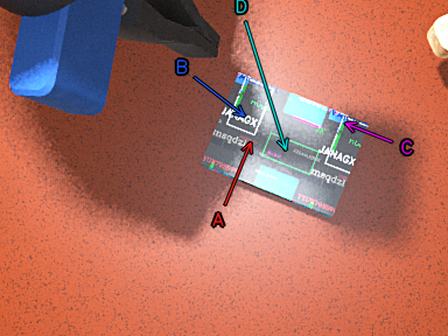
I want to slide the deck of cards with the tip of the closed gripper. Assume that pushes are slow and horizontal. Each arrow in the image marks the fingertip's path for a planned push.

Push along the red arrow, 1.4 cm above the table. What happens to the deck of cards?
It slides, and turns clockwise by about 20° (seen from above).
